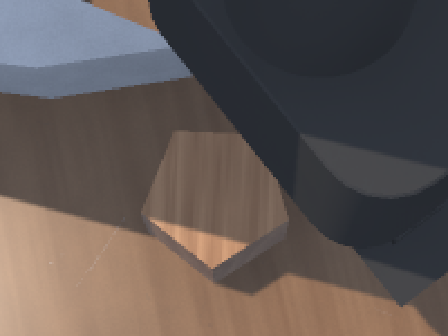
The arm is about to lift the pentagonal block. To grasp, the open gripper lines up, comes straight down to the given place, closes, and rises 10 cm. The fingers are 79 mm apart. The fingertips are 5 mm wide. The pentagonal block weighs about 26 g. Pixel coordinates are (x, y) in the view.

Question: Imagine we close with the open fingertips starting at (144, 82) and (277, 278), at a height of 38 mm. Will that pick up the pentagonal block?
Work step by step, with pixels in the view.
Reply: Way in: clear.
Between the pads: nothing. They close 10 mm short of it.
Answer: No.
